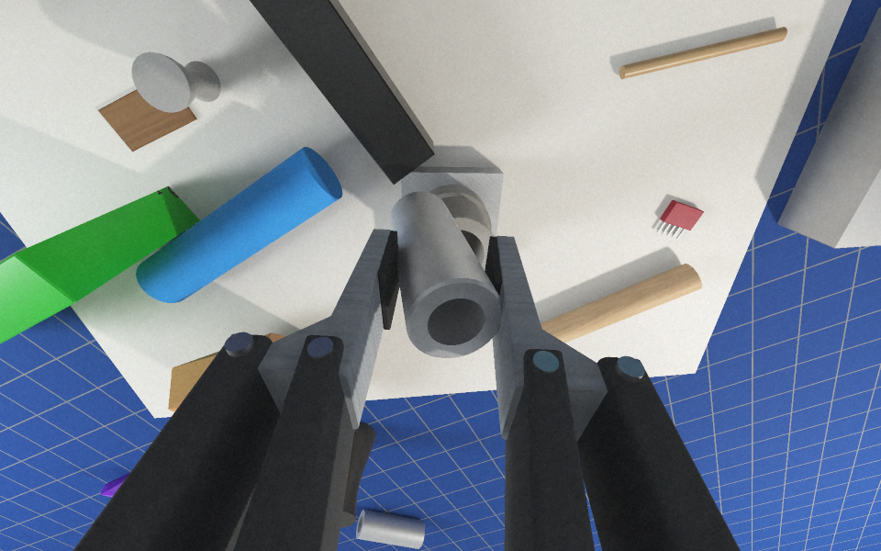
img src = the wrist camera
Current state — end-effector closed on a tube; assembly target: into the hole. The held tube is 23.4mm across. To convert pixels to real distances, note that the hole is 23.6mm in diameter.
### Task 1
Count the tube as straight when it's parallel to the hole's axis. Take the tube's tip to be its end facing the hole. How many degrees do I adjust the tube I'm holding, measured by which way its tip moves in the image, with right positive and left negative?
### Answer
8°

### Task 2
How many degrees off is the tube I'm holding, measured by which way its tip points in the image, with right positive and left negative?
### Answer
-8°

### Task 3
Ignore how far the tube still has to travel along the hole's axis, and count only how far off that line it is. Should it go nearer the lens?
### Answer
No

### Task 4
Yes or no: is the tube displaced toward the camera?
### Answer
Yes

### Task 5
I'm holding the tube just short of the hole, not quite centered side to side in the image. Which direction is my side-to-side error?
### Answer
Leftward.

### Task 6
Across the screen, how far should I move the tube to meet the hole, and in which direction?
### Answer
13.7 mm to the right
